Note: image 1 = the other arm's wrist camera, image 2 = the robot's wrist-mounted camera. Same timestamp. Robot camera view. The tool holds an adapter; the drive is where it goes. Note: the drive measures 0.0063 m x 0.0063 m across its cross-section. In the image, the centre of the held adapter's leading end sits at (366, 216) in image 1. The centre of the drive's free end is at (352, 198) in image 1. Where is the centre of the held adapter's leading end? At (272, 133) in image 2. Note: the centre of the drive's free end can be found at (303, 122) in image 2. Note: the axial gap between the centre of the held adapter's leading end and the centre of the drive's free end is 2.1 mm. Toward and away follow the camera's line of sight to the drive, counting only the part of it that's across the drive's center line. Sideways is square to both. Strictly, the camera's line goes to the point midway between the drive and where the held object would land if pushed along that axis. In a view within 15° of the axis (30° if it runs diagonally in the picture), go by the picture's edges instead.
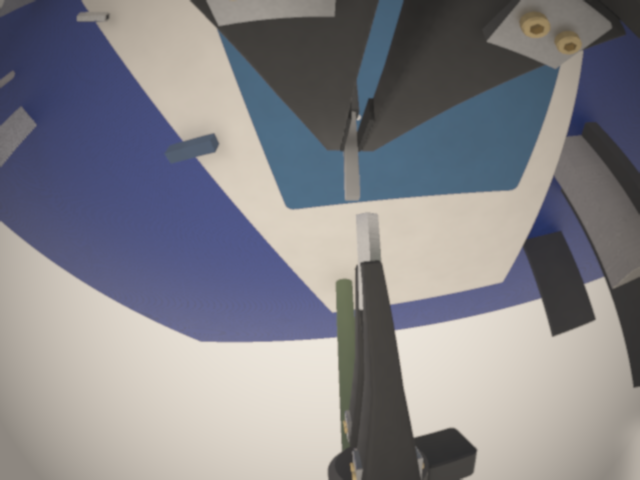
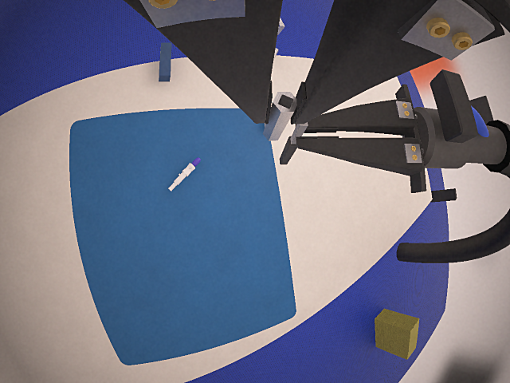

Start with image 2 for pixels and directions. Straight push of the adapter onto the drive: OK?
Not yet. Tilt the adapter's tail end 5° left, pivoting on its leading end. Twist it 24° counterclockwise, as seen from its tail end. Move the adapter 19 mm right and 19 mm away from the camera. Then guide it straight on.
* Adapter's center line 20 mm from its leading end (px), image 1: (368, 252)
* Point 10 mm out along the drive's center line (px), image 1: (353, 219)
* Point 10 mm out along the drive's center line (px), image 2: (306, 116)
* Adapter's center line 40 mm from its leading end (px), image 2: (282, 109)
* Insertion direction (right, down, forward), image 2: [0.00, 0.10, 1.00]
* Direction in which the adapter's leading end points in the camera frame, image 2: [-0.07, 0.08, 0.99]
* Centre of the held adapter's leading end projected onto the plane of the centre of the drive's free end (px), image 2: (271, 134)
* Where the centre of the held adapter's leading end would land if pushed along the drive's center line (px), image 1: (366, 212)
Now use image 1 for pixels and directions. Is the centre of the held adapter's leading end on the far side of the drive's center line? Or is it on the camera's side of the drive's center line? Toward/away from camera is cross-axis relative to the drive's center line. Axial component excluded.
Far side
